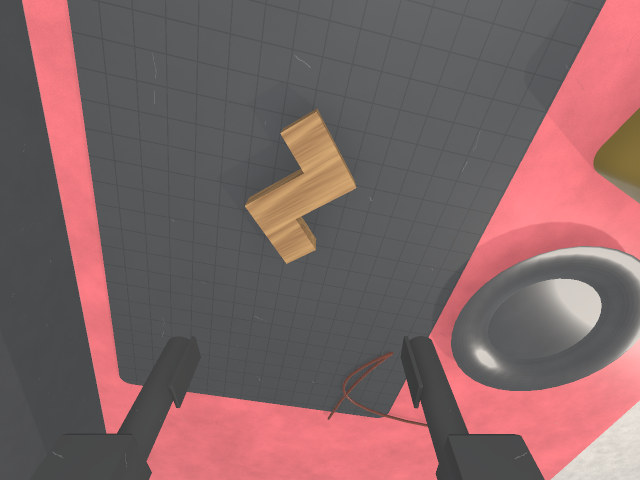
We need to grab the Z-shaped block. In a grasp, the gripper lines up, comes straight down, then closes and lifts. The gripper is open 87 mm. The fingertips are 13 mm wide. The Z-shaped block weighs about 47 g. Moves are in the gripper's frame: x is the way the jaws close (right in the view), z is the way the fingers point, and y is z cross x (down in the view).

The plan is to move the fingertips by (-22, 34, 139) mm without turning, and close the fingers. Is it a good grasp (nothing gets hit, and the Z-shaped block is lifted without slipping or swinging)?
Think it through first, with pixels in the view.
Open fingertips: (235, 249) and (336, 248)
Their height above the table: 10 mm
Way in: clear.
The fingers overlap it by 8 mm from their tips.
Width at the pads: 31 mm
Once gripped, the pads press on it about 10° from head-on.
Weight: about 47 g
Center of mass: (300, 192), 51 mm horizontally from the middle of where it's gripped
The pads can hold that.
Answer: Yes.
